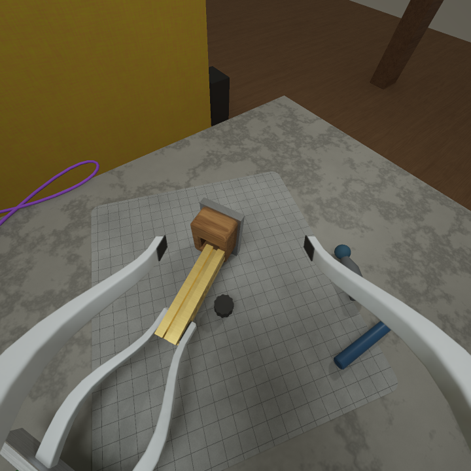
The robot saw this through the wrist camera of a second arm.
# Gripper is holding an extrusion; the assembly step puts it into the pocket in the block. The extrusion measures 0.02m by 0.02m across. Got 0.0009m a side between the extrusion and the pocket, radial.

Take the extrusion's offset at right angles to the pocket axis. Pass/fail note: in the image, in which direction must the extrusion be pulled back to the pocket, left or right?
Left
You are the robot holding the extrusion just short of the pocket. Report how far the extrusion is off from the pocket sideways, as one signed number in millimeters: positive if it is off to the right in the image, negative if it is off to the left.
+9 mm
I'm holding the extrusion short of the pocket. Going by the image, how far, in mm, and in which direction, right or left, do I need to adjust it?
9 mm, left
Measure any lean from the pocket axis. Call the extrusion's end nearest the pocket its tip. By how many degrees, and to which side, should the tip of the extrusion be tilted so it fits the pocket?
4° to the right
